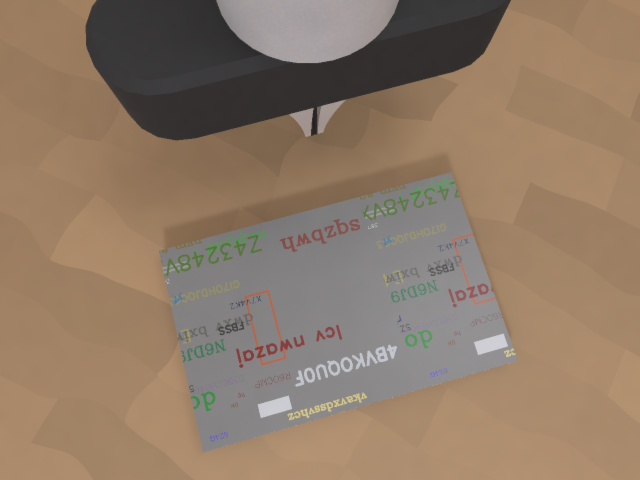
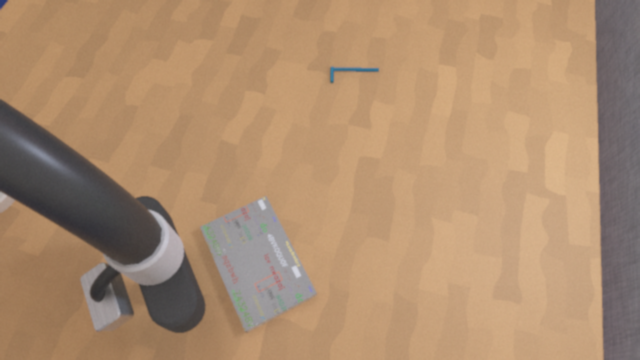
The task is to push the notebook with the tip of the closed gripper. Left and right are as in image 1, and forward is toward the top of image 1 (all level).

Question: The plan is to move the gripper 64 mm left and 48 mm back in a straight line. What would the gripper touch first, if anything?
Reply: Nothing
